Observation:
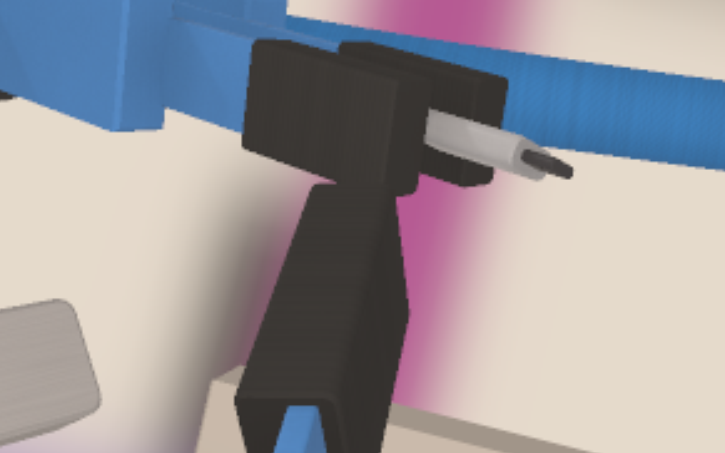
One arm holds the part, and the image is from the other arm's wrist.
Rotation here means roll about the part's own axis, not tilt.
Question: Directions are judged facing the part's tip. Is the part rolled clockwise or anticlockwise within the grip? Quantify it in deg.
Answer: clockwise, 20.3 deg
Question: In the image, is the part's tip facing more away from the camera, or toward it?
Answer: toward
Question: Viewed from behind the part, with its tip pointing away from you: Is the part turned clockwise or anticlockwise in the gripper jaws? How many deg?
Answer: anticlockwise, 20.3 deg
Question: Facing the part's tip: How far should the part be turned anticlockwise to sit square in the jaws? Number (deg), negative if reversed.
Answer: 20.3
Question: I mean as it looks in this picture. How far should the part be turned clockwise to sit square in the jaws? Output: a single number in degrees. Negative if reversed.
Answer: -20.3
